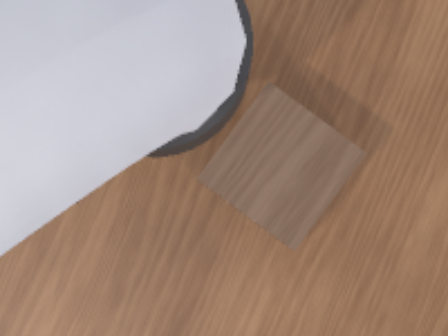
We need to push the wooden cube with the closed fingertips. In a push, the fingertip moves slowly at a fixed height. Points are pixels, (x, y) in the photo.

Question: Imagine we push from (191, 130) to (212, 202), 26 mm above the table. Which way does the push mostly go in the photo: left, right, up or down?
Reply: down

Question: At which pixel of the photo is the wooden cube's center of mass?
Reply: (279, 167)

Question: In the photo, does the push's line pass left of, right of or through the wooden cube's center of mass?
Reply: Left of it

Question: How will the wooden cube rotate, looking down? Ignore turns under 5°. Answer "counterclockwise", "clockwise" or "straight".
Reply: counterclockwise
